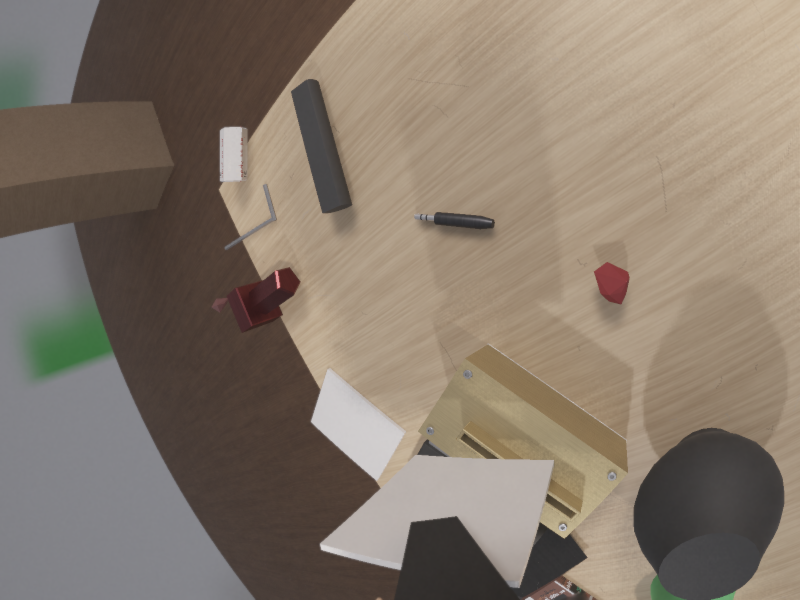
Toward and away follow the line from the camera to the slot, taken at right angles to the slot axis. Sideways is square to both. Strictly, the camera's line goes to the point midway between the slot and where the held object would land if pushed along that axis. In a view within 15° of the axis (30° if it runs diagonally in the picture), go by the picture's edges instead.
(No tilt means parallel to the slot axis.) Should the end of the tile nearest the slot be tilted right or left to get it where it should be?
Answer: right
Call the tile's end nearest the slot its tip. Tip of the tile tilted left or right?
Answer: Left
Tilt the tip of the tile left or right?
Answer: Right
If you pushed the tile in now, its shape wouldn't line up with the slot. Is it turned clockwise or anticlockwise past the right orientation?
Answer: It's turned anticlockwise past it.
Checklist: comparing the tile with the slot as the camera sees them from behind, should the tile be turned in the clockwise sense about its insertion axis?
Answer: Yes
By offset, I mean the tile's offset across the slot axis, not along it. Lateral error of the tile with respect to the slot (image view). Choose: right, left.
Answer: Left
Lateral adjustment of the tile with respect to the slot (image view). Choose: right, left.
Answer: Right
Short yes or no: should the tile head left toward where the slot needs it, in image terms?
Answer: No
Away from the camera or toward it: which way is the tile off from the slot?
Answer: toward
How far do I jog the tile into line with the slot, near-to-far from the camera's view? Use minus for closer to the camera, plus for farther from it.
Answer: +2.1 mm
